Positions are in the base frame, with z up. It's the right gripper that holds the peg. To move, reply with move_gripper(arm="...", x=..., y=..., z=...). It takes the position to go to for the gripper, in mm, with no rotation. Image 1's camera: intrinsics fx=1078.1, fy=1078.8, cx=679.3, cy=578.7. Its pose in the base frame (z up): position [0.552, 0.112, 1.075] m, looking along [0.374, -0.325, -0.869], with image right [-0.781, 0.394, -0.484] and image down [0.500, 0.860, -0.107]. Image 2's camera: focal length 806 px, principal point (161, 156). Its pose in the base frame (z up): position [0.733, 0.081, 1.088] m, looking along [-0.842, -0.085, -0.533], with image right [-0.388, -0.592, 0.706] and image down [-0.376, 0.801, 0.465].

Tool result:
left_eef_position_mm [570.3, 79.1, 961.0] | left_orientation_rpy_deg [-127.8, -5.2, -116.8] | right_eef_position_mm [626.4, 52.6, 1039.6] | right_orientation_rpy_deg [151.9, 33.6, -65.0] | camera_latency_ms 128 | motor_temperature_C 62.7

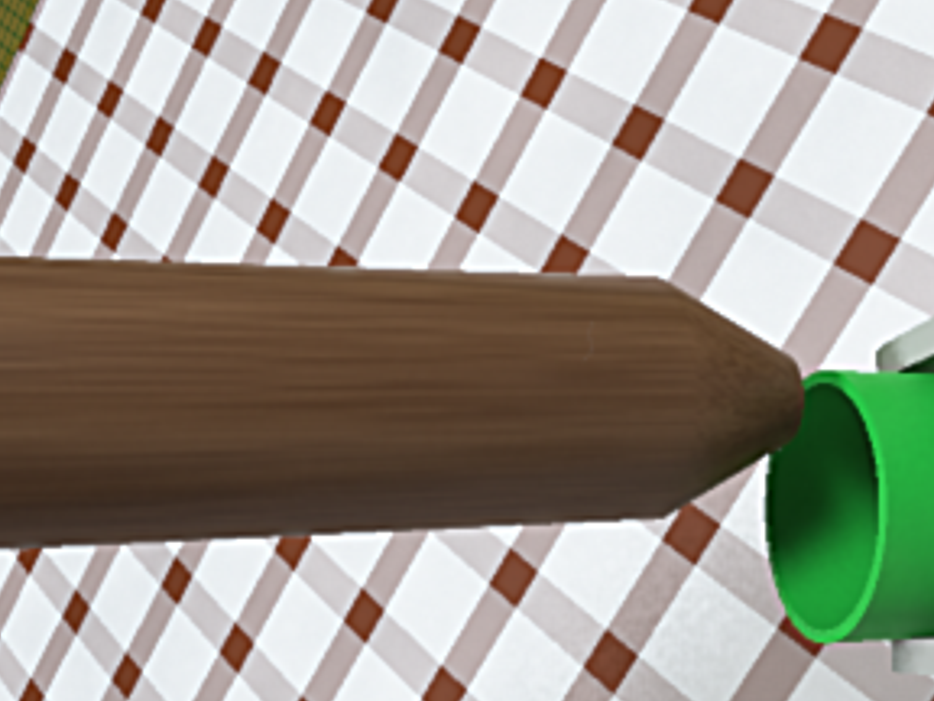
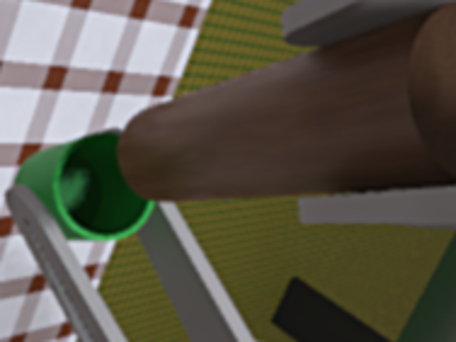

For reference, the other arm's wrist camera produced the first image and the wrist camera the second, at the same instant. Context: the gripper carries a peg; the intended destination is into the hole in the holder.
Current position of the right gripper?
[626.4, 52.6, 1039.6]

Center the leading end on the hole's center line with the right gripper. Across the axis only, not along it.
move_gripper(arm="right", x=630.3, y=62.5, z=1039.5)

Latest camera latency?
128 ms
